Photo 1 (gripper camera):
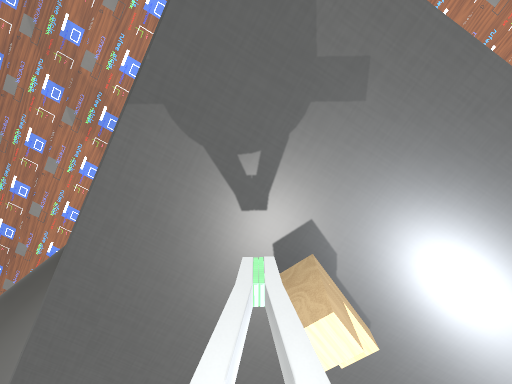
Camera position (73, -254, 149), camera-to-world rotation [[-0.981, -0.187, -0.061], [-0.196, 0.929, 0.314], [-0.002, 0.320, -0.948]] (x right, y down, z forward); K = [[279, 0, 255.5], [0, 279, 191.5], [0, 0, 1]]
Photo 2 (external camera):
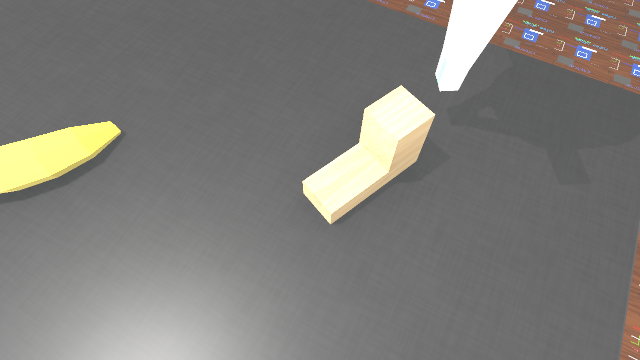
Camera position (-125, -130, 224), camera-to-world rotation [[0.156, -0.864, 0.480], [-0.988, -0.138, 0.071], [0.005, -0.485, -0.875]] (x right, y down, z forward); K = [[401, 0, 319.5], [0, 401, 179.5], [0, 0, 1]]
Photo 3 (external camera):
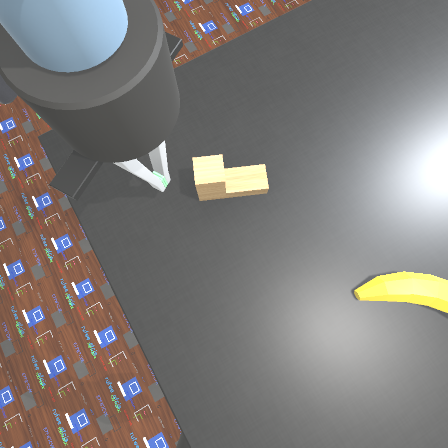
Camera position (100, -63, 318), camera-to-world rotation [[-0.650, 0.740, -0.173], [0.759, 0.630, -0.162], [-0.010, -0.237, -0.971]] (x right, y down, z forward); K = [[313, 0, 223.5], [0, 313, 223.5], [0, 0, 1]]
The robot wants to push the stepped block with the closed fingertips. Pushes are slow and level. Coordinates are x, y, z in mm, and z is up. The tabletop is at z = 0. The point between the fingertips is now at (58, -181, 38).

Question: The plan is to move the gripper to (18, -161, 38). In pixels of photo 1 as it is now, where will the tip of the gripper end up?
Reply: (329, 315)

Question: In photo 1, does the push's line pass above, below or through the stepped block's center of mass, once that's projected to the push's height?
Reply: Above it

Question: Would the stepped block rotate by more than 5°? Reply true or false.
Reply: true

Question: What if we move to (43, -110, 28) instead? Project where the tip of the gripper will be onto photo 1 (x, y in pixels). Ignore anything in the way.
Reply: (258, 365)

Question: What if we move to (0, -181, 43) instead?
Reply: (383, 295)

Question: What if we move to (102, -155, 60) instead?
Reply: (138, 333)

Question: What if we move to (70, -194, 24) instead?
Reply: (238, 224)

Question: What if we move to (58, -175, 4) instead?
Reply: (256, 242)

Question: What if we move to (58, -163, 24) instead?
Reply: (250, 281)
